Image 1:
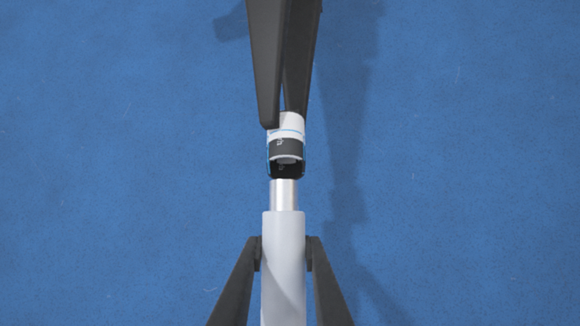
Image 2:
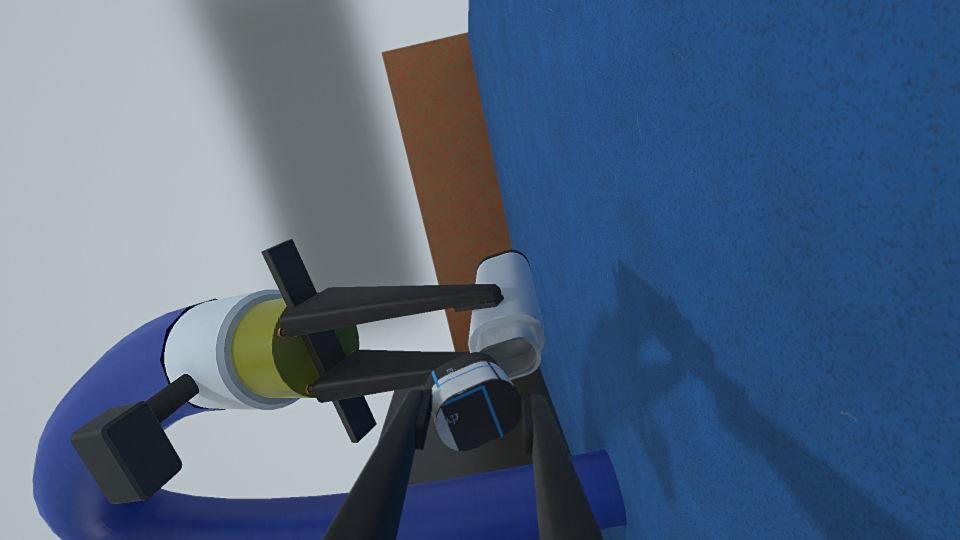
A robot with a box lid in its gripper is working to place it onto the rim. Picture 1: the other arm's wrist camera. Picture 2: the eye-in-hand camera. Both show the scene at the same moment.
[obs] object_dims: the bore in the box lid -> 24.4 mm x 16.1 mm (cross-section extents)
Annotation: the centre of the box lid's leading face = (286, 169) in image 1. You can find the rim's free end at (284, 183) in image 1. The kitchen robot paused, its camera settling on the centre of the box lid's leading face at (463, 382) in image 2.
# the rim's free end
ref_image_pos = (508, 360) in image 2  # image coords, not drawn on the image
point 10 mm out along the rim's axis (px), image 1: (284, 165)
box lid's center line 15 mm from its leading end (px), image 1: (286, 144)
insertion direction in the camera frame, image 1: [0.00, 0.97, -0.23]
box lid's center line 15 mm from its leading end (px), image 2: (472, 400)
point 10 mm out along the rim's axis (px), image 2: (508, 373)
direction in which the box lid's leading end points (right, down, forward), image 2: [-0.23, -0.17, 0.96]
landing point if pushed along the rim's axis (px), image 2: (463, 377)
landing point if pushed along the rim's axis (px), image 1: (286, 177)
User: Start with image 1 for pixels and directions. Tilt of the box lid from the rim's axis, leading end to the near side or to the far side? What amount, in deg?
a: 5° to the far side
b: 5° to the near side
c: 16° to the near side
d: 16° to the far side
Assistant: c
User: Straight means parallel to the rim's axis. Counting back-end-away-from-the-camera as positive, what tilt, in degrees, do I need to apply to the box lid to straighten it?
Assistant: -16 degrees
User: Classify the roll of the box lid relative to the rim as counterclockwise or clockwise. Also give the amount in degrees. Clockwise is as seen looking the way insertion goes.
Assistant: 0°
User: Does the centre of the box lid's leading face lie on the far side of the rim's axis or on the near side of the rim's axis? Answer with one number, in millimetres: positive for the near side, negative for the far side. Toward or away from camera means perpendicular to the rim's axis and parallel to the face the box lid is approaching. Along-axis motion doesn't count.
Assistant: 17.2
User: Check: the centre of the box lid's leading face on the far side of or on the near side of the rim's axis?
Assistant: near side
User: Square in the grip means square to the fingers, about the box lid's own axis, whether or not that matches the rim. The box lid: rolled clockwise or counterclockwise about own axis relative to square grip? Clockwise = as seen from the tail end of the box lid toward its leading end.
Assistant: counterclockwise
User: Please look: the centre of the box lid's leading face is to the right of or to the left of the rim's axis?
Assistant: right
